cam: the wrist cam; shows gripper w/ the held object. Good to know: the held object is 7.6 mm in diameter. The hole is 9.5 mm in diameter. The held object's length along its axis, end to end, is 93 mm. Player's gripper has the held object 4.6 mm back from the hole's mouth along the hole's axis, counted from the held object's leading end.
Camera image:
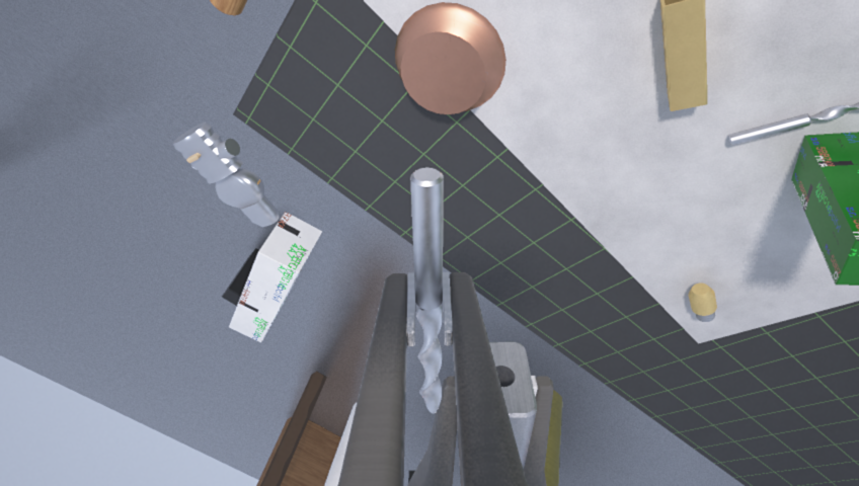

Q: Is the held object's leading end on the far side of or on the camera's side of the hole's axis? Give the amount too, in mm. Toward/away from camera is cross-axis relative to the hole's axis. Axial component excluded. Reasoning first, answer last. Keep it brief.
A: Leading end at (430, 404), hole at (502, 376)
Gap along the axis ≈ 4.6 mm
Pushed straight in, it lands at (430, 411)
Its miss has a component of 42.0 px towards the camera
Scale that way ≈ 2.38 px/mm
Offset = 42.0 / 2.38 = 17.6 mm
Answer: camera's side, 17.6 mm
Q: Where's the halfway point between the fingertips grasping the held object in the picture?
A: (428, 278)
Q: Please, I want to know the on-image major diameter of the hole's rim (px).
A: 26 px
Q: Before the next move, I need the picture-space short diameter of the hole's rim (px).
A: 21 px
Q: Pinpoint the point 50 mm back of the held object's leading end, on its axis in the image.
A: (429, 304)
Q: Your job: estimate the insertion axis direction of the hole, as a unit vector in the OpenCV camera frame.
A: [0.01, 0.77, 0.64]
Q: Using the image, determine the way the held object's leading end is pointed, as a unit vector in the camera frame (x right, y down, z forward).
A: [0.01, 0.77, 0.64]
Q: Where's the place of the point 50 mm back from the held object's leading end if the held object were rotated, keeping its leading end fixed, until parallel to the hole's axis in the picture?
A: (429, 304)
